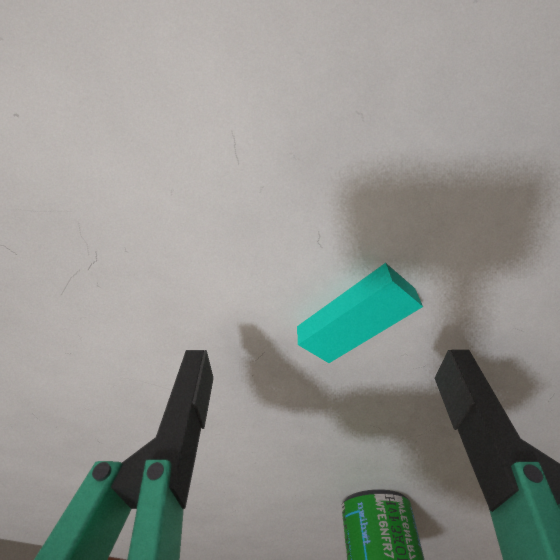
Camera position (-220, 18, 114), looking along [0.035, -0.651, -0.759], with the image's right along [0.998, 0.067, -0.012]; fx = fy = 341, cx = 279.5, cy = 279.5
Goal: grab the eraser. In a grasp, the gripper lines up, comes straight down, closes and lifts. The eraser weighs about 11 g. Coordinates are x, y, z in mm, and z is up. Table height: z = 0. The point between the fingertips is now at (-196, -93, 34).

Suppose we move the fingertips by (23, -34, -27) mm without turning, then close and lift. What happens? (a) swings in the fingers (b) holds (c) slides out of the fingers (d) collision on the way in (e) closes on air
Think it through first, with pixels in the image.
Open fingertips: (267, 362) and (441, 362)
Their height above the table: 7 mm
Way in: clear.
The fingers overlap it by 4 mm from their tips.
They meet a corner or a slope.
That's too steep for friction to hold.
Answer: c
